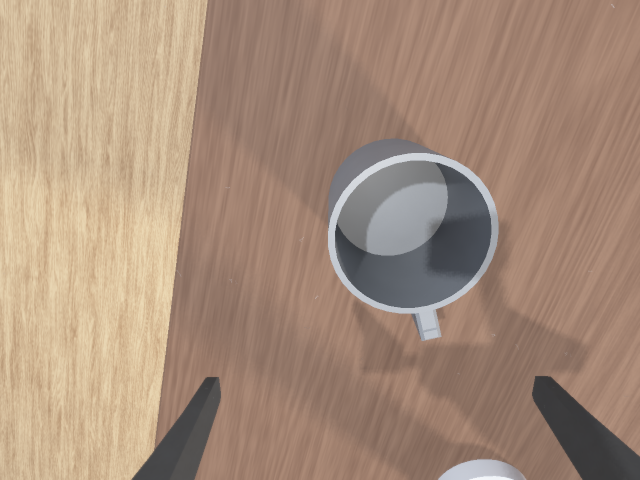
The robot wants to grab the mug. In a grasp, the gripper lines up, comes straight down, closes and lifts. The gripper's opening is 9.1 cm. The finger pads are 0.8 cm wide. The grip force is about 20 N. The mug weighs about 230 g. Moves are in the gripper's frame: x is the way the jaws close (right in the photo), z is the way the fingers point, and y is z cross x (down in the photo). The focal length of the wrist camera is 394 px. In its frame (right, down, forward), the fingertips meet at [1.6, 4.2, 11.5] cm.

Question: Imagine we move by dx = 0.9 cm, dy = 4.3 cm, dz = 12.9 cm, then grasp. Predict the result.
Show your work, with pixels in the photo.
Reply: Open fingertips: [294, 304] and [437, 303]
Their height above the table: 4.9 cm
Way in: clear.
The fingers overlap it by 2.1 cm from their tips.
Width at the pads: 1.3 cm
Once gripped, the pads press on it head-on.
Weight: about 230 g
Center of mass: [399, 222], 5.2 cm horizontally from the middle of where it's gripped
The pads can hold that.
Answer: It's held firmly, and lifts cleanly.

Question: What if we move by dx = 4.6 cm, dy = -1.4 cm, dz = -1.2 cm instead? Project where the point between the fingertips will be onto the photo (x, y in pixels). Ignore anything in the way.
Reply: [567, 373]

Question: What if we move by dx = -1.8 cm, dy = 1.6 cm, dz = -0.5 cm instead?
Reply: [313, 439]

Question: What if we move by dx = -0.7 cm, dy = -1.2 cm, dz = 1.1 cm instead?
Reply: [348, 331]

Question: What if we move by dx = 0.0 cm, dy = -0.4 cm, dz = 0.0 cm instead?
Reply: [375, 374]
